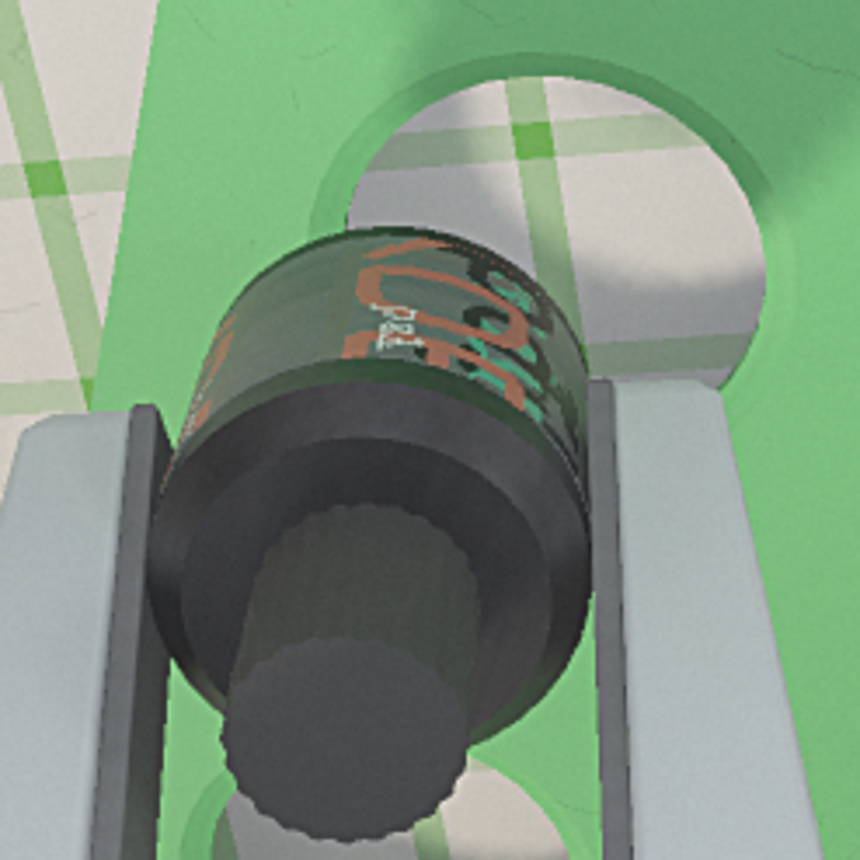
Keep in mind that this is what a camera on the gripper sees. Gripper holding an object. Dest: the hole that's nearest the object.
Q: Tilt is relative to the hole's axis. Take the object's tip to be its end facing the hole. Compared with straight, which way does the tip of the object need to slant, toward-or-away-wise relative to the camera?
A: Toward the camera
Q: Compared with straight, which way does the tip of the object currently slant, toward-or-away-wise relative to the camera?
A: Away from the camera
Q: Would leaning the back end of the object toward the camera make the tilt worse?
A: Yes
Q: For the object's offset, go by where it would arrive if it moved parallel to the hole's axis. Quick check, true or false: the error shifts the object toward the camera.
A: False
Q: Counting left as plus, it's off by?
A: 7 mm
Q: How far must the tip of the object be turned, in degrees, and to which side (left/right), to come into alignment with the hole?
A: 5 degrees, right
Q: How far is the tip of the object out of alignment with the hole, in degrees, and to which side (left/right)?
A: 5 degrees, left
